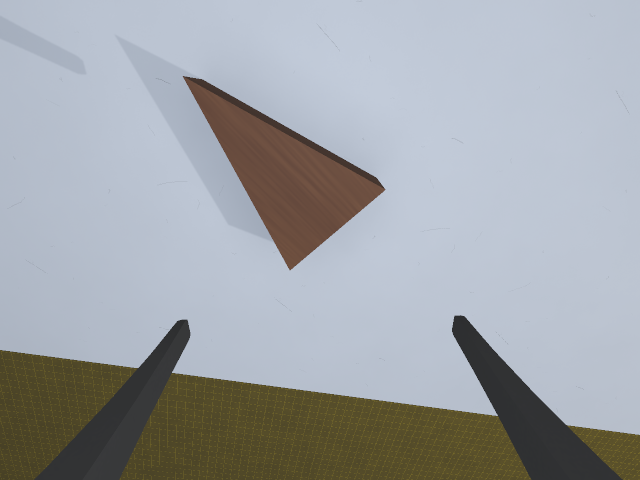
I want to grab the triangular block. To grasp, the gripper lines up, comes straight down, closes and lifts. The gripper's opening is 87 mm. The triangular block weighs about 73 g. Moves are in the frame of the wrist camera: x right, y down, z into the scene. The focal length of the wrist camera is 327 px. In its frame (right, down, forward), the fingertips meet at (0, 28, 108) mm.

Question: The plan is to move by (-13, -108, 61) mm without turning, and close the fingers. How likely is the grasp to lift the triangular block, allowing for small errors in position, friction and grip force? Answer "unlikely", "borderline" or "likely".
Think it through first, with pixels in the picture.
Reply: Open fingertips: (211, 86) and (380, 83)
Their height above the table: 19 mm
Way in: a finger hits the triangular block at (201, 86).
Answer: unlikely

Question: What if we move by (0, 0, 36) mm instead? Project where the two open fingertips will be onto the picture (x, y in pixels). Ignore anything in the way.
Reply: (222, 305) and (419, 301)

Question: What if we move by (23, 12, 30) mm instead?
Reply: (271, 336) and (477, 332)

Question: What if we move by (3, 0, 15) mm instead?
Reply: (214, 315) and (445, 311)
